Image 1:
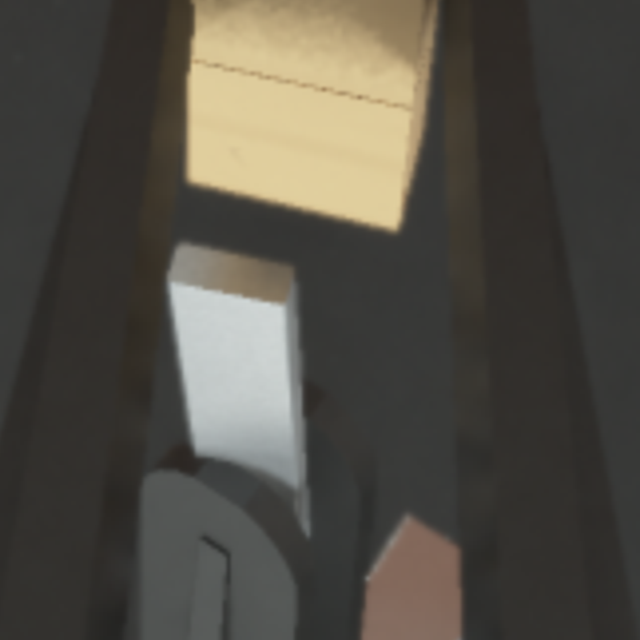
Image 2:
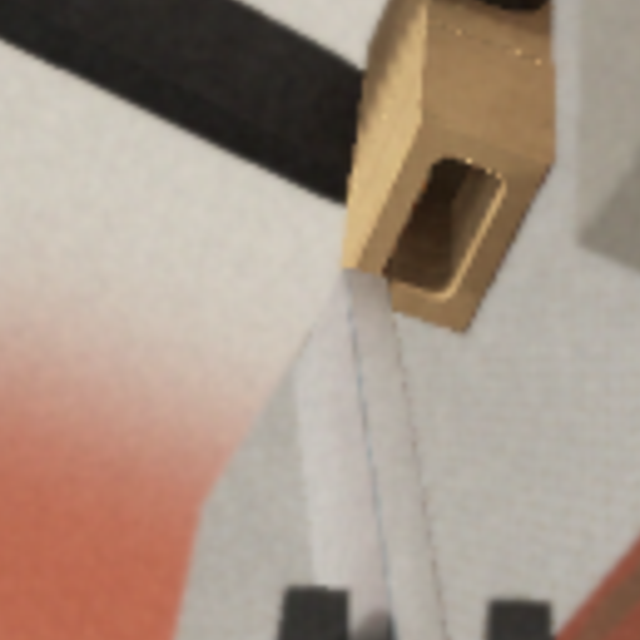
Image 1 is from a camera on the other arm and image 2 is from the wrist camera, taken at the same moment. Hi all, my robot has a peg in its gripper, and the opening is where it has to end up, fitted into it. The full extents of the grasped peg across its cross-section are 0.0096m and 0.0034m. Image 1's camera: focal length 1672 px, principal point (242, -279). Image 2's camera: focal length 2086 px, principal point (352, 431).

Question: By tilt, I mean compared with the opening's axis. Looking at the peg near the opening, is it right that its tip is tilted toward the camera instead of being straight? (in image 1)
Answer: Yes
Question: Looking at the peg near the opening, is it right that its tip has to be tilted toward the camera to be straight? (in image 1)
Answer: No
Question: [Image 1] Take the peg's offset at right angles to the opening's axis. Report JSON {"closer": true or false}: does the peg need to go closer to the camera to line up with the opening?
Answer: {"closer": false}
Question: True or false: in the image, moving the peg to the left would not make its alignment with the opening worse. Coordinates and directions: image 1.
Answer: False
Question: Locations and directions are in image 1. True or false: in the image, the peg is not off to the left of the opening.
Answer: False
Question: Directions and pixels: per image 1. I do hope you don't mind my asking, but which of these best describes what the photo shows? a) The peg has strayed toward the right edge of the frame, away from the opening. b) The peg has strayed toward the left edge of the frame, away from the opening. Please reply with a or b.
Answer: b
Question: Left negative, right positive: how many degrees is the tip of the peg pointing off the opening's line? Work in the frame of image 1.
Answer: -4°
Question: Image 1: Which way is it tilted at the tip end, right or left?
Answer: left
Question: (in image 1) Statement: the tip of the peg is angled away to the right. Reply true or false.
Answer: false
